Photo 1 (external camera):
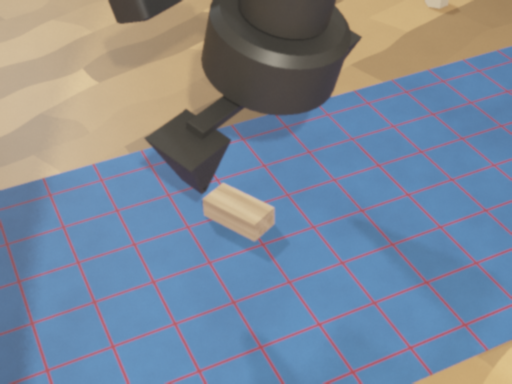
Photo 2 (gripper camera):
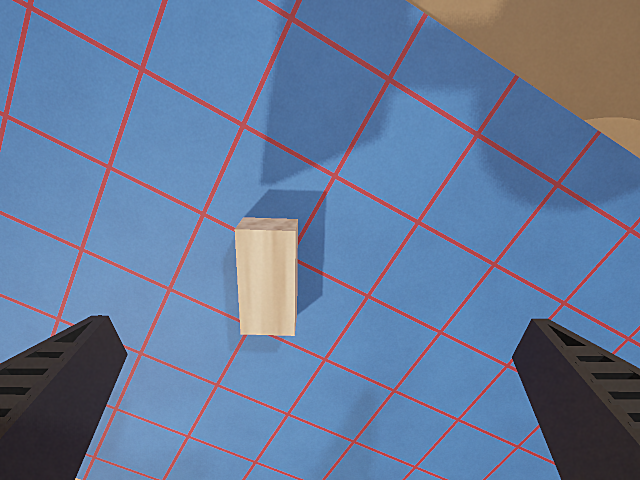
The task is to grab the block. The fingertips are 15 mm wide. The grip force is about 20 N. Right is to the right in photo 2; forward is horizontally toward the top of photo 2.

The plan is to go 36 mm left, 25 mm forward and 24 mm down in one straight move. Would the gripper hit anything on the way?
No
